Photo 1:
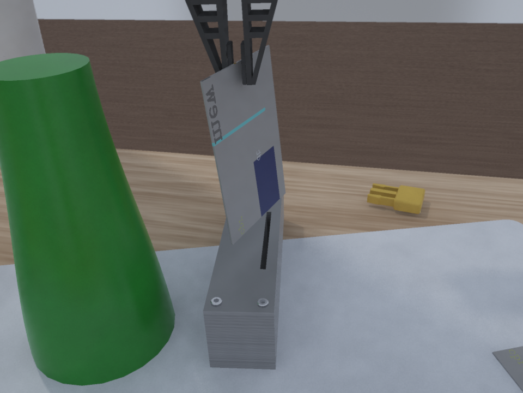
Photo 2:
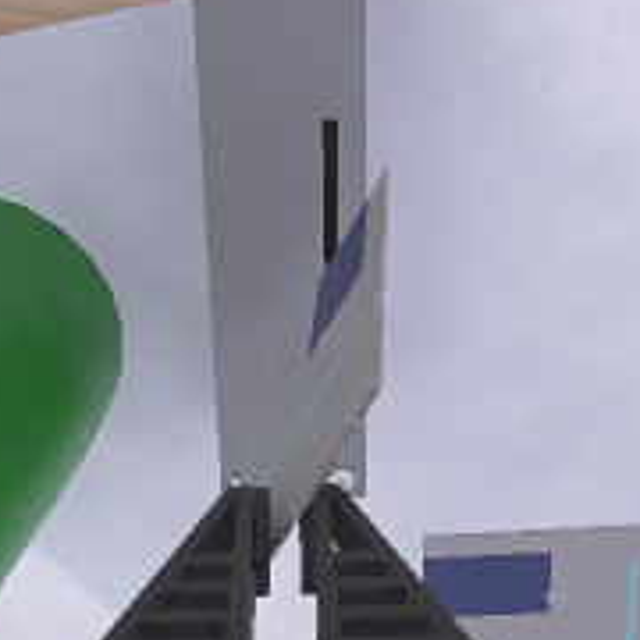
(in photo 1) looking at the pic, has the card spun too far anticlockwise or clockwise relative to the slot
clockwise
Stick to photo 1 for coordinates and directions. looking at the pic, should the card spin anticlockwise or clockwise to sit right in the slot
anticlockwise
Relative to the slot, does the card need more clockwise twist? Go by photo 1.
No.
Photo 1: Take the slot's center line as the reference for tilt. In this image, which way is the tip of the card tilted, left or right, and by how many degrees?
Right, 4.9 degrees
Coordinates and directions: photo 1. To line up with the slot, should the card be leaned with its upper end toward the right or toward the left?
Its upper end should be leaned toward the right.
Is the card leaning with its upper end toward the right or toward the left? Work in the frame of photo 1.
Its upper end is leaning toward the left.
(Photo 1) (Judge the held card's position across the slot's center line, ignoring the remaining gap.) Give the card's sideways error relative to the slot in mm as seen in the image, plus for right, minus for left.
-2.8 mm
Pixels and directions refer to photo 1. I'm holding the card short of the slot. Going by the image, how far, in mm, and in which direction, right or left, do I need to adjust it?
2.8 mm, right
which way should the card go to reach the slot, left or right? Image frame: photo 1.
right
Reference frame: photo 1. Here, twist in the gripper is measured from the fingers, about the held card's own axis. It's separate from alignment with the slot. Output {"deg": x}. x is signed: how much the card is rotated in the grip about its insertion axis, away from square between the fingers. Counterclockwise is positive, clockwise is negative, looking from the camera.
{"deg": -28.6}
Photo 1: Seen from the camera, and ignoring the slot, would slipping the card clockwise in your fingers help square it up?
No
